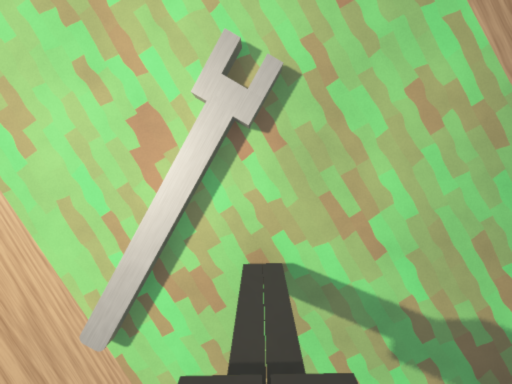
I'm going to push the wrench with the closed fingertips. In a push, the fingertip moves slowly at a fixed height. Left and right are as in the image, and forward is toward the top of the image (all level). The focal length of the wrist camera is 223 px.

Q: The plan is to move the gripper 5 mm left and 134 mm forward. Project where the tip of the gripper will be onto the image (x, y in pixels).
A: (254, 26)

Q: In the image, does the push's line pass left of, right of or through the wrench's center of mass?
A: Right of it

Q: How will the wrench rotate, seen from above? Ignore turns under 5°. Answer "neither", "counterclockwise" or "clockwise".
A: counterclockwise

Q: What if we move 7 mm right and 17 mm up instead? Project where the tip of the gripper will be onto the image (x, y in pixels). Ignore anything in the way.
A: (277, 285)

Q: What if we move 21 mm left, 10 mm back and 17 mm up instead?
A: (222, 305)

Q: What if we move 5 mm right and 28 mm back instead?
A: (271, 317)

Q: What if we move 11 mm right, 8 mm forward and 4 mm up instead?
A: (283, 260)
